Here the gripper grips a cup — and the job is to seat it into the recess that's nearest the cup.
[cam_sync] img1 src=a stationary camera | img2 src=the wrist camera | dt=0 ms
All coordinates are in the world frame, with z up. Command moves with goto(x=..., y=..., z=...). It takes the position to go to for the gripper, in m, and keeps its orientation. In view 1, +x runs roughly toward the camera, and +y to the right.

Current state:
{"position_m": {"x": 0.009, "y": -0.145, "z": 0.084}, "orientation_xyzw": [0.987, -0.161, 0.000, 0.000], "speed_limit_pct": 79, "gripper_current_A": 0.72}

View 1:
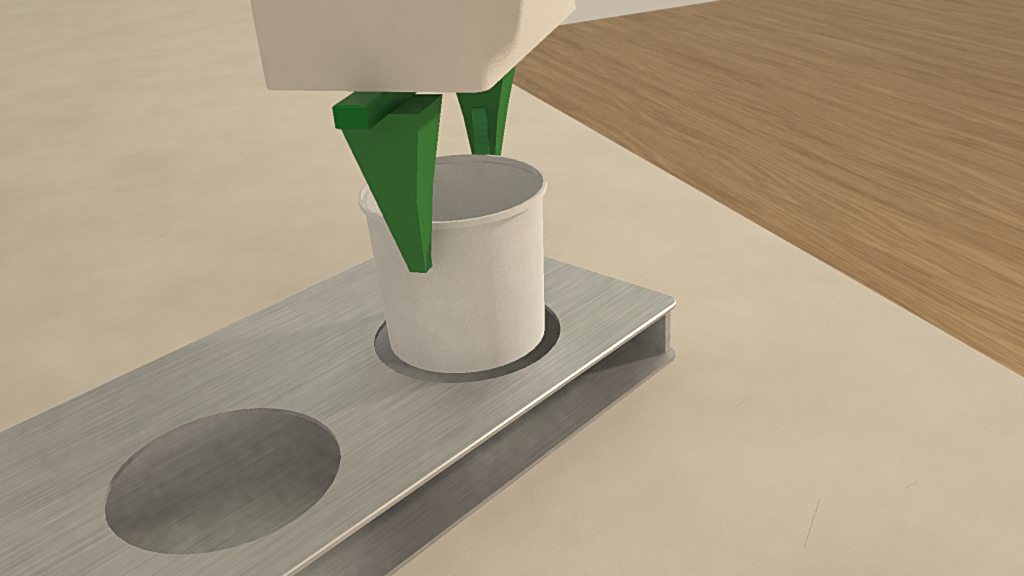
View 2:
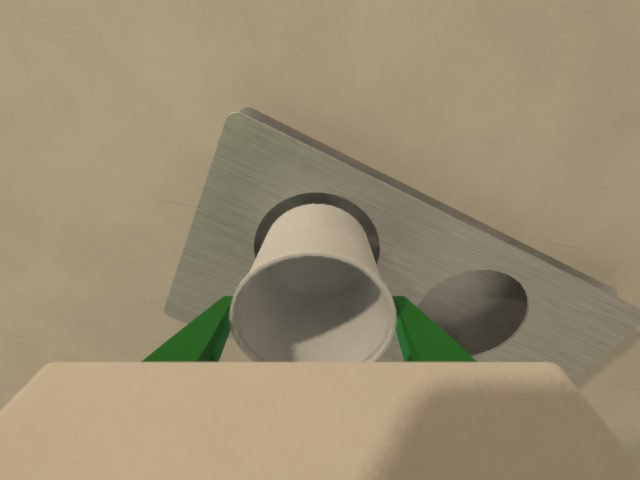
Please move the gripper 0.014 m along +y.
goto(x=0.009, y=-0.131, z=0.084)
